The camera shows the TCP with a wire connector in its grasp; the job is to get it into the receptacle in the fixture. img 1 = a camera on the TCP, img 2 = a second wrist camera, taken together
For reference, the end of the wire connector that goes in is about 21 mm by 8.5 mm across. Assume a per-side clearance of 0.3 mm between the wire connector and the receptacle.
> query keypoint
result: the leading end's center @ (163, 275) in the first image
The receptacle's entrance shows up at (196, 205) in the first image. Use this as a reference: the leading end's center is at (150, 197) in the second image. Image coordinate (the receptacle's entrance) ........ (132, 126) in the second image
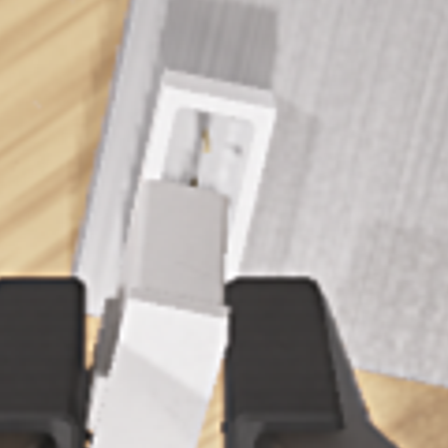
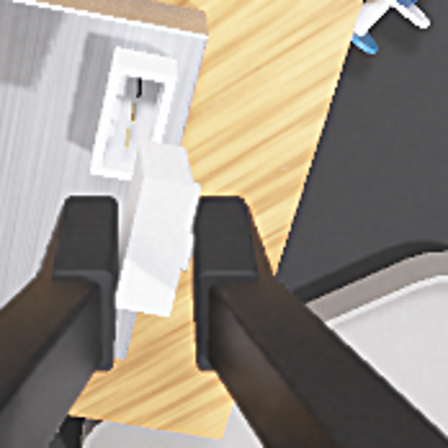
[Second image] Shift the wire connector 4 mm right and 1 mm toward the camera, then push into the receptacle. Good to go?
No. That move goes the wrong way. Swing the wire connector's tail end 2° left and 12° away from the camera, pivoting on its leading end. Shift the wire connector 4 mm left and 1 mm toward the camera. Then push it straight in.
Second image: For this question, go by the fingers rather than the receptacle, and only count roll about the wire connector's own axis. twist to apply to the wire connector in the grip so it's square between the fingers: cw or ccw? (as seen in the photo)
ccw
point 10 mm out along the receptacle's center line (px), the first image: (197, 233)
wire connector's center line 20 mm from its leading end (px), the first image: (154, 391)
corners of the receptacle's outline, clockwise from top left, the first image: (176, 104), (257, 121), (214, 302), (135, 286)
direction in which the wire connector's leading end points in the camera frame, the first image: [0.05, -0.47, 0.88]
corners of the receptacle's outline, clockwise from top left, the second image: (120, 73), (166, 82), (144, 175), (100, 167)
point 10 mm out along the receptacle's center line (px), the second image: (131, 150)
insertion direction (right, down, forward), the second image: [0.00, -0.47, 0.88]
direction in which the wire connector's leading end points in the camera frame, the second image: [-0.04, -0.27, 0.96]
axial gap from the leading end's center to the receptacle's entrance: 26 mm
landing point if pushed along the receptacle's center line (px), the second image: (151, 129)
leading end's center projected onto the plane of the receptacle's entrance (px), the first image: (162, 197)
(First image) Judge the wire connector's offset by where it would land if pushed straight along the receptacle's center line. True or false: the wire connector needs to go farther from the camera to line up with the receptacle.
True
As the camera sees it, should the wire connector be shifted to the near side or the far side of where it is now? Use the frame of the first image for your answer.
the far side
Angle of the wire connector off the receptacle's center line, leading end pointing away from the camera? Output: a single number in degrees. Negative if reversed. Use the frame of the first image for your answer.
-12
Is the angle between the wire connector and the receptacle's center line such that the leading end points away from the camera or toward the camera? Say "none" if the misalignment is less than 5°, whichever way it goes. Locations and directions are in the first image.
toward
